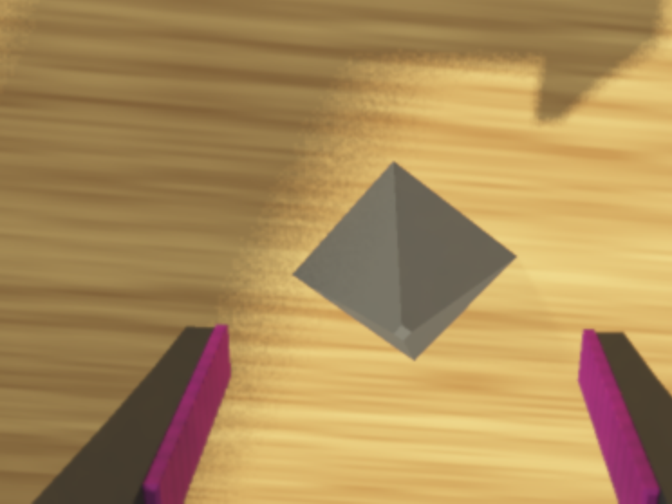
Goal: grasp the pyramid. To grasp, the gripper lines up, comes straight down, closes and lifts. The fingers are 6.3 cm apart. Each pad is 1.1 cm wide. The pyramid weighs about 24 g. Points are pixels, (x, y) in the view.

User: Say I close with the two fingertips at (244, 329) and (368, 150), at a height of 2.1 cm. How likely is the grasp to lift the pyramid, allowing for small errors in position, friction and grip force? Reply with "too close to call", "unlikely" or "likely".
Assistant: unlikely
